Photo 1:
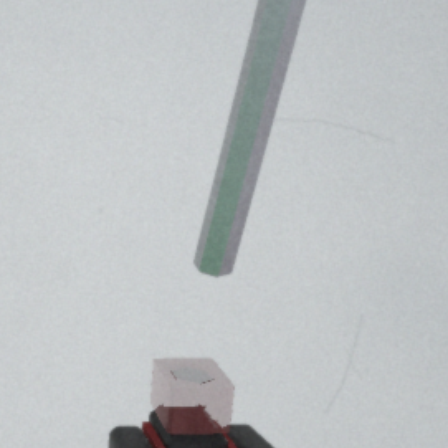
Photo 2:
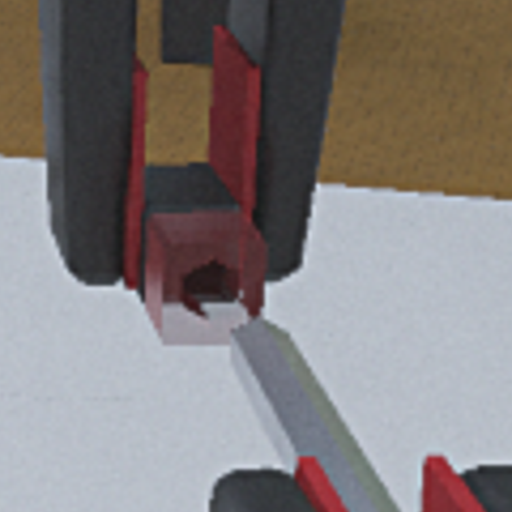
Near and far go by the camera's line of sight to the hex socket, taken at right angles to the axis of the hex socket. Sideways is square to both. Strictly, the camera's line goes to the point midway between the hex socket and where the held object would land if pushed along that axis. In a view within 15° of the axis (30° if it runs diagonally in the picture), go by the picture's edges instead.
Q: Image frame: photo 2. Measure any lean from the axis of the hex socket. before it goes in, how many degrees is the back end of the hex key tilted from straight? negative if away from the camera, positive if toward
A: +10°

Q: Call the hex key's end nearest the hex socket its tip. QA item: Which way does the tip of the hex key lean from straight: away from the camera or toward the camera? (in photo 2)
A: The tip leans 10° away from the camera.

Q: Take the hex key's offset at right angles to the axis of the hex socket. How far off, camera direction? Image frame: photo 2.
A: 2.7 mm too close to the camera.
